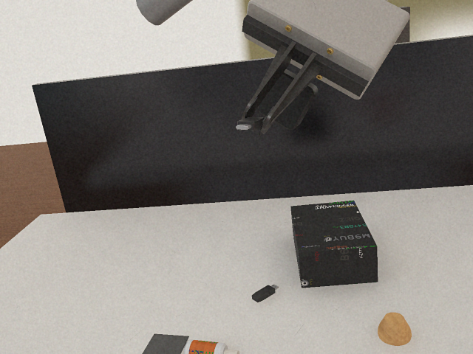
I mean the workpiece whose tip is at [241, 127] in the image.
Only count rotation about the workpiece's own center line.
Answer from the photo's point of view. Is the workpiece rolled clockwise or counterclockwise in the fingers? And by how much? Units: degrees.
28 degrees counterclockwise
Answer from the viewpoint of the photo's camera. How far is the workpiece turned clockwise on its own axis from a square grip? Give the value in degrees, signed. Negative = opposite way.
-28
